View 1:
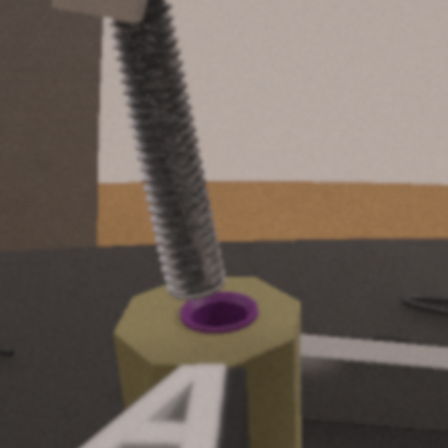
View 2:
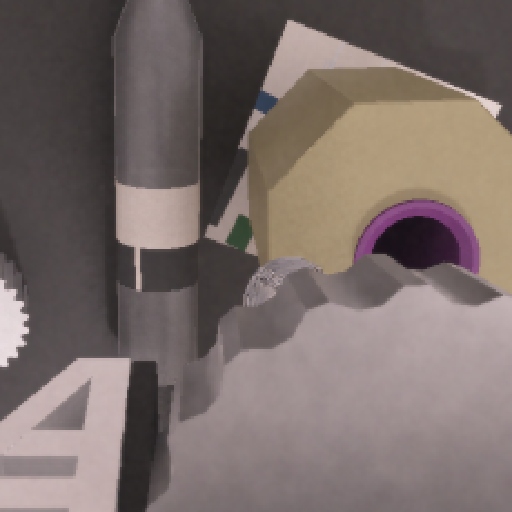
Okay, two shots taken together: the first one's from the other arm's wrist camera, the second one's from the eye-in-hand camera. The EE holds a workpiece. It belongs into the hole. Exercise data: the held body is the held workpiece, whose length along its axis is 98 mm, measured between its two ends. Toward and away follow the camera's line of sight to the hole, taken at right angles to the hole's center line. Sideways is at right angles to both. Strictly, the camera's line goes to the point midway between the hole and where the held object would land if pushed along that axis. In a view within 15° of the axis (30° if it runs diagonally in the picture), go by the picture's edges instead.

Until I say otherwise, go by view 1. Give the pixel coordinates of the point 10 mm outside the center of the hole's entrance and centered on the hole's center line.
[217, 280]
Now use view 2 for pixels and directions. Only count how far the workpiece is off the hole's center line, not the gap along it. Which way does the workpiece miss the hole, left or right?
left
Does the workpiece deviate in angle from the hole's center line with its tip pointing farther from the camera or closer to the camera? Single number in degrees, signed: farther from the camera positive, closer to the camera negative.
+7
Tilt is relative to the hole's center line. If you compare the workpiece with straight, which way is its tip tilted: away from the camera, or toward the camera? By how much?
Away from the camera, 7 degrees
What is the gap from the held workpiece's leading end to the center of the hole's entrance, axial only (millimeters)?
21.3
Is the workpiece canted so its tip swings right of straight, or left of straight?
Left
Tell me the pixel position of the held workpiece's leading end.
[288, 301]
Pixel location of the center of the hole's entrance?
[417, 263]
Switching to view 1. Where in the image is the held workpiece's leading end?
[197, 287]
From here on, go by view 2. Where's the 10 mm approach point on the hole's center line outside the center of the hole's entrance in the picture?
[429, 277]
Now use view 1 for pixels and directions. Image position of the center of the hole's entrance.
[219, 309]
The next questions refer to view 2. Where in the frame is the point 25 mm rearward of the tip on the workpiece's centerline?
[304, 332]
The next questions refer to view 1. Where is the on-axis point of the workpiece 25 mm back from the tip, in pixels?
[177, 198]
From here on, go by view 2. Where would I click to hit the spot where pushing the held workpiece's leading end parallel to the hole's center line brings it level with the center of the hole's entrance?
[278, 267]
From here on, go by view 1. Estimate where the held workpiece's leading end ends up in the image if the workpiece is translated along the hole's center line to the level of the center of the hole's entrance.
[202, 356]
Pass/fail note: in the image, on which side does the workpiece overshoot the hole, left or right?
Left
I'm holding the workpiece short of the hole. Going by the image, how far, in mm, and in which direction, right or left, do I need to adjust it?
5.7 mm, right
